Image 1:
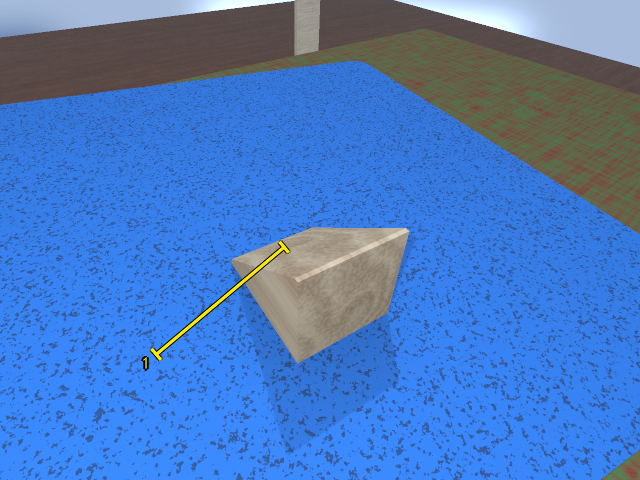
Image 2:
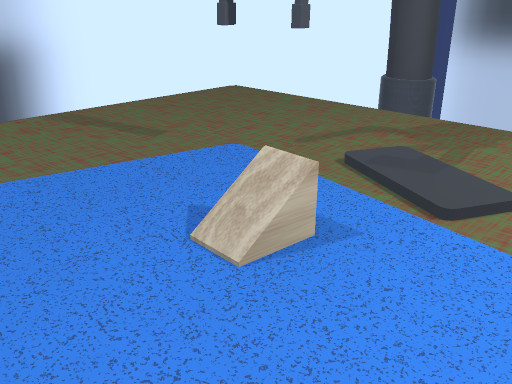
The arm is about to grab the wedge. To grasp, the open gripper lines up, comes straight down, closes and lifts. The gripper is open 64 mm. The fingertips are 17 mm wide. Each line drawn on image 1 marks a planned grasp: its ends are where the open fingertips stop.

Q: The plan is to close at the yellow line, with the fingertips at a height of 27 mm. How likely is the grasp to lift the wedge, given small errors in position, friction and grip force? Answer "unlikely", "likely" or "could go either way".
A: unlikely
